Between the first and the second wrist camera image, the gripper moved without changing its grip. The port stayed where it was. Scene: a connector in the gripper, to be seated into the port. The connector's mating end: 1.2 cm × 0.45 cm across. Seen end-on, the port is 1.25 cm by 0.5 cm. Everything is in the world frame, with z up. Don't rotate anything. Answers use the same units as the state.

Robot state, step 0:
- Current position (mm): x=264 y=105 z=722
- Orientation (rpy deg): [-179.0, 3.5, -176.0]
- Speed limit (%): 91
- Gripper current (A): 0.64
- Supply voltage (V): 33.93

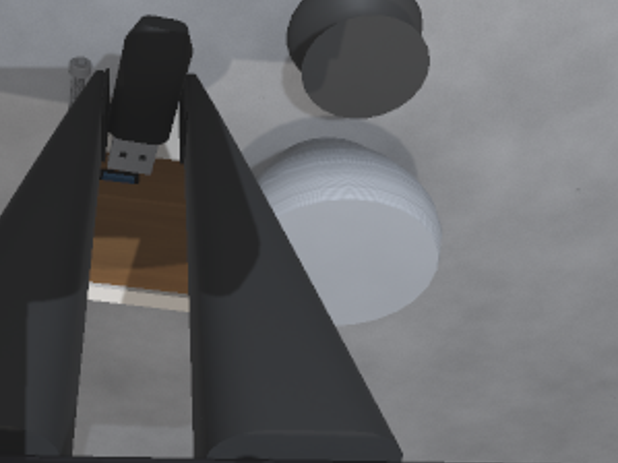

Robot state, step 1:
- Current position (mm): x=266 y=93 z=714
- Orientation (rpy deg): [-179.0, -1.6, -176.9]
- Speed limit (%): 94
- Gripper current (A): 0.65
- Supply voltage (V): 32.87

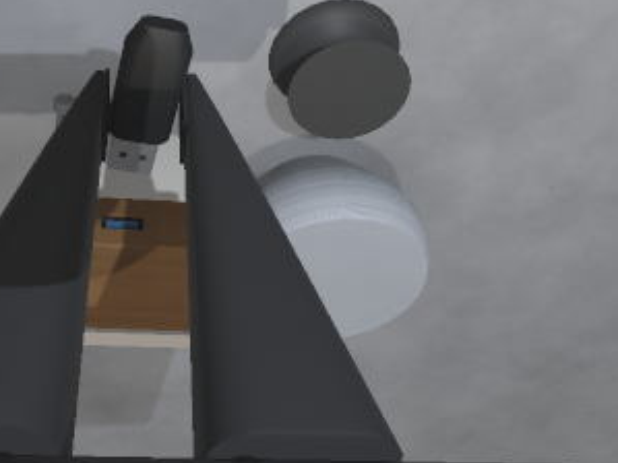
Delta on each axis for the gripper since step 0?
x=2 y=-12 z=-8

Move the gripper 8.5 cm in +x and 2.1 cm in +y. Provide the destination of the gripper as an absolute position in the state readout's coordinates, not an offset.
x=351 y=114 z=714

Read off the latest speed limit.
94%
